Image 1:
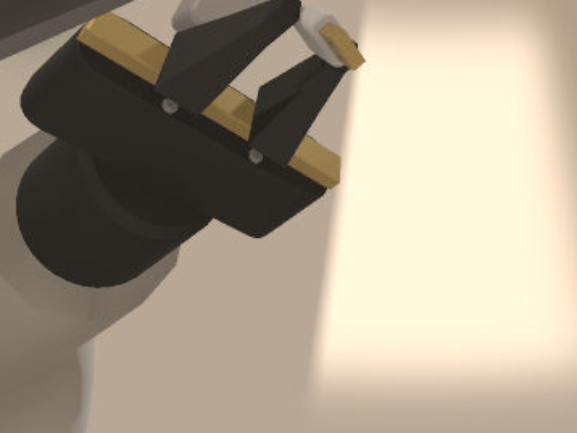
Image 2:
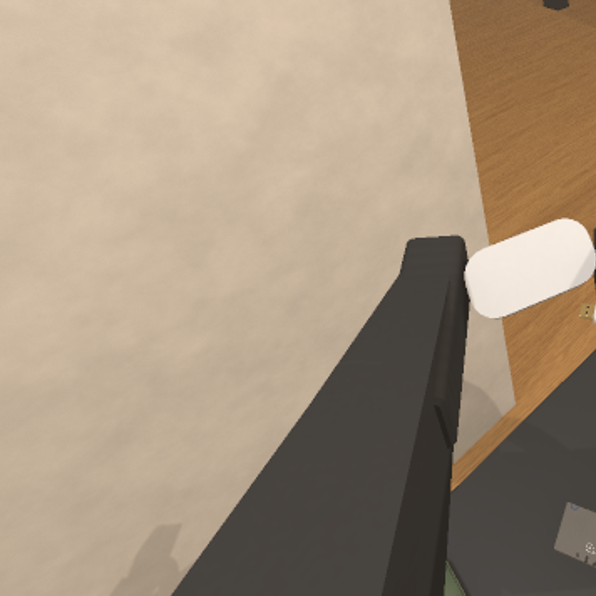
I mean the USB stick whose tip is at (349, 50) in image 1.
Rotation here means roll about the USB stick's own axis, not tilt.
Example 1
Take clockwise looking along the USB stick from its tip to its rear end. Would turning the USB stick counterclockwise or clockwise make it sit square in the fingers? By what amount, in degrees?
17.3° counterclockwise

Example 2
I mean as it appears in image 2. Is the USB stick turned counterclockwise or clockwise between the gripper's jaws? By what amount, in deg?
17.3° counterclockwise

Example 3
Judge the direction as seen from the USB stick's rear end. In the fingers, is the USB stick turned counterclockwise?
yes
